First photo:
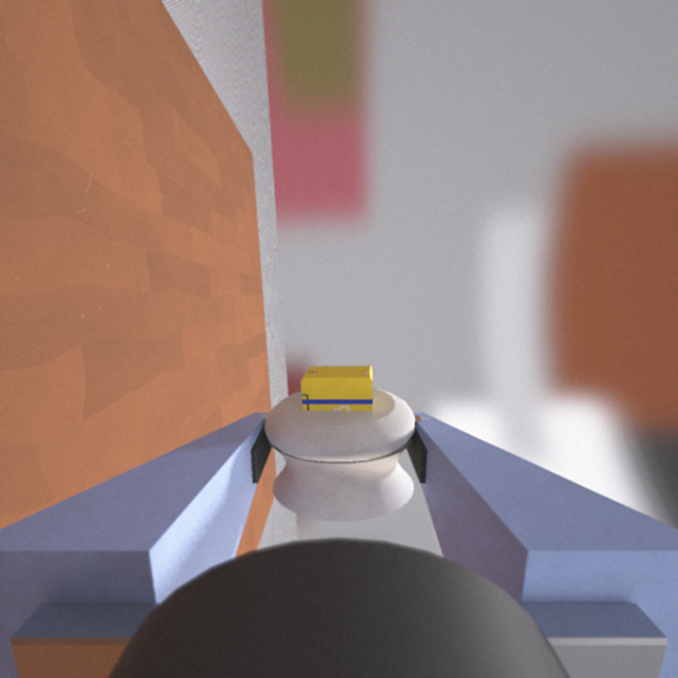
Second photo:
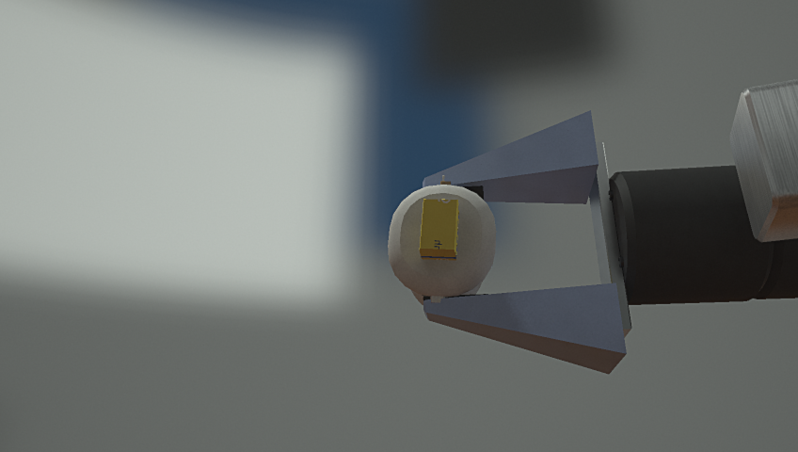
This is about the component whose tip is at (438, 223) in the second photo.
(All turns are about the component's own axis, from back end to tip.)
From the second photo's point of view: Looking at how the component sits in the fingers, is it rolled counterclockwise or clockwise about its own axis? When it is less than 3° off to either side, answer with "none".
Clockwise
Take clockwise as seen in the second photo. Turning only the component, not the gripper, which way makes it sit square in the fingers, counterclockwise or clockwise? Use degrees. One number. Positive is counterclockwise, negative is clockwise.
+4.9
